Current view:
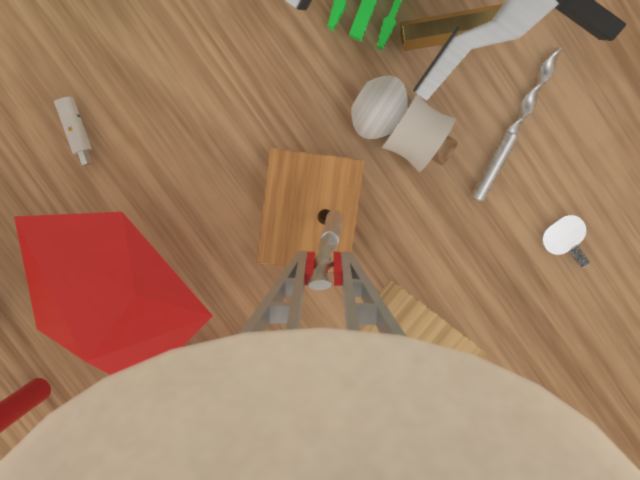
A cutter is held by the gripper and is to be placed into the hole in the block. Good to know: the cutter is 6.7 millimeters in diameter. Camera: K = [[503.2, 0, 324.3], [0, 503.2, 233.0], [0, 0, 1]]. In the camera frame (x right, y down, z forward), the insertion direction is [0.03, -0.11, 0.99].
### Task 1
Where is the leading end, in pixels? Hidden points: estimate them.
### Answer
(334, 217)
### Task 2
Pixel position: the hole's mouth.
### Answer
(325, 216)
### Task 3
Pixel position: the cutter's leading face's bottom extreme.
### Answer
(334, 223)
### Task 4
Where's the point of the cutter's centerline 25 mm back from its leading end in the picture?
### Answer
(331, 233)
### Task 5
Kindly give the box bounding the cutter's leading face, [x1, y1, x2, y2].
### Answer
[328, 211, 341, 223]
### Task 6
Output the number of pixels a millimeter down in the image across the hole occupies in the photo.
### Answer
2.3
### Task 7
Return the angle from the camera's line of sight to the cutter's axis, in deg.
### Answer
15
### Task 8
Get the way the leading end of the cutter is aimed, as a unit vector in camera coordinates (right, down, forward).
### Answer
[0.07, -0.28, 0.96]
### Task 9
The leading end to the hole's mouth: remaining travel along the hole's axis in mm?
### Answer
Unclear when looking along the axis: probably 0 to 20 mm. A side view would settle it.
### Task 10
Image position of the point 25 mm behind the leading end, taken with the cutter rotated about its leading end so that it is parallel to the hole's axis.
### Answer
(333, 222)
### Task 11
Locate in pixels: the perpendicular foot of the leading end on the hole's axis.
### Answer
(324, 218)
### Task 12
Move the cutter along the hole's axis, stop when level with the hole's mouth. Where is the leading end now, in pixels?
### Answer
(335, 215)
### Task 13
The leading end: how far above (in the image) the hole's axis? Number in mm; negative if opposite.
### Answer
+0.6
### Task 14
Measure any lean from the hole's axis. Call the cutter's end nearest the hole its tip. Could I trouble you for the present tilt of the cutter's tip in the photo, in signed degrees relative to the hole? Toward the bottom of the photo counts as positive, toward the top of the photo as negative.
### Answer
-10°
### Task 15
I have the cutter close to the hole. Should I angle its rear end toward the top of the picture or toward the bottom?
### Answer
Top
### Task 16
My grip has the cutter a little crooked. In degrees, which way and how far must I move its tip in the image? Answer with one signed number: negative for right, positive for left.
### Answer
2°
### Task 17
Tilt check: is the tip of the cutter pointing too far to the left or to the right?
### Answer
right
